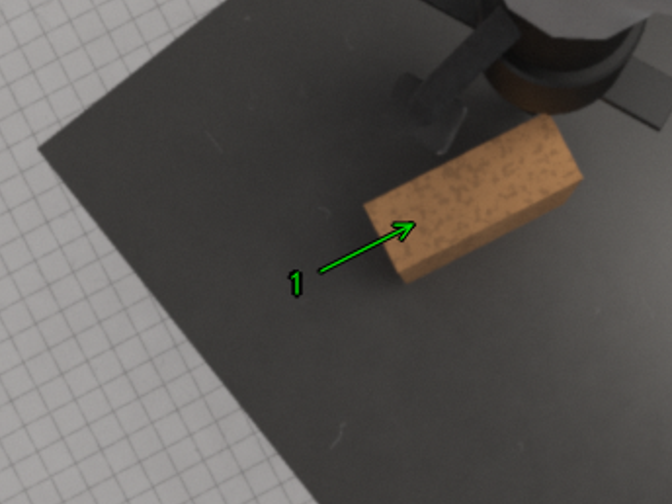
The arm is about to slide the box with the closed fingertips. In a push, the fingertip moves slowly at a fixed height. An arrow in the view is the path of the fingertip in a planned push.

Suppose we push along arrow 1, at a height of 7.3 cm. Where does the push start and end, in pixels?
From (320, 271) to (411, 224)

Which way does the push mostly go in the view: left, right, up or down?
right

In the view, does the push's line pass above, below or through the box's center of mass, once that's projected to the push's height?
Through it

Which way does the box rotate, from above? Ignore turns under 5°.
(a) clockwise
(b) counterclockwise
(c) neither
c
